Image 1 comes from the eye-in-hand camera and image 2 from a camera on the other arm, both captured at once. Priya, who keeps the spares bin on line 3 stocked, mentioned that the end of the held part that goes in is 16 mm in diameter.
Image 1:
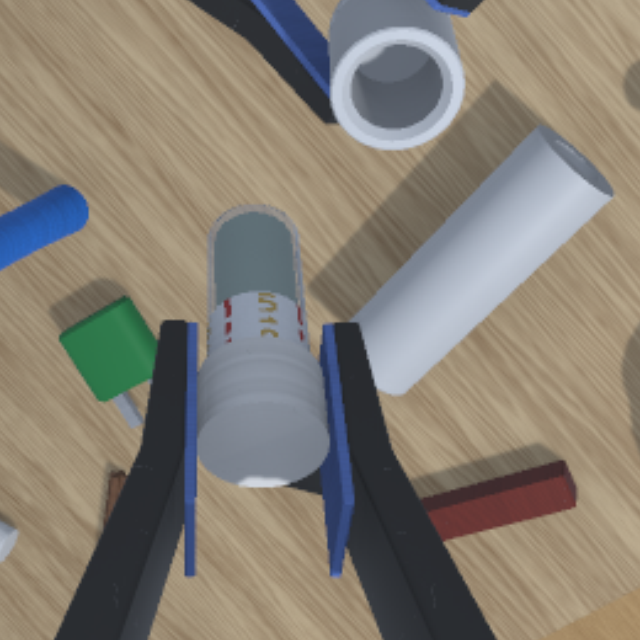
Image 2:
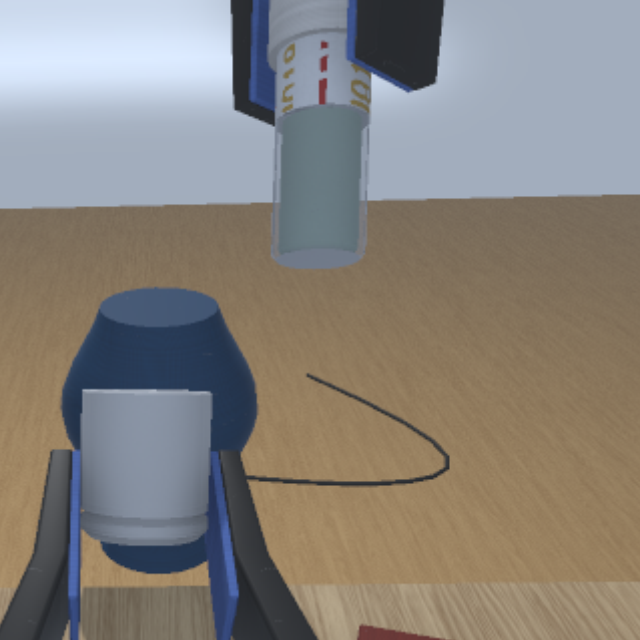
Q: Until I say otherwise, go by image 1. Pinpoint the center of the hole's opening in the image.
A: (396, 92)
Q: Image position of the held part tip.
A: (253, 237)
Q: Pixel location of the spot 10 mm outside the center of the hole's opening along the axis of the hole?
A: (400, 118)
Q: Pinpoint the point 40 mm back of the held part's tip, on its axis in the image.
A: (261, 405)
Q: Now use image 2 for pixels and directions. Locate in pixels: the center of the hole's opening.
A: (147, 390)
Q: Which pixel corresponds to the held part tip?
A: (317, 259)
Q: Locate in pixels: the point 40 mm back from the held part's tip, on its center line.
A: (324, 27)
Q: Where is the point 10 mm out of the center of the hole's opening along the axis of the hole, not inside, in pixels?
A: (148, 336)
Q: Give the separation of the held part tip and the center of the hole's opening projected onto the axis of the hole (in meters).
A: 0.0234 m
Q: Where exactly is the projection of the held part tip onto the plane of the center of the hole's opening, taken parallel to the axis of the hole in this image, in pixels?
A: (310, 394)
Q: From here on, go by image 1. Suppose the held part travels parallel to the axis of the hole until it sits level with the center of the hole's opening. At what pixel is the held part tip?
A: (258, 168)
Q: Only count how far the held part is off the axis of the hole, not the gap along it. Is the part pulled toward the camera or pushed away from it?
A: pushed
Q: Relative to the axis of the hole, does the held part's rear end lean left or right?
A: Right
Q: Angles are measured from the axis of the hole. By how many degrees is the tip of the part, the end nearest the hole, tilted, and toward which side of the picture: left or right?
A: 4° to the left
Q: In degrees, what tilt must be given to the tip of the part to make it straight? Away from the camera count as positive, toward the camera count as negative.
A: +5°
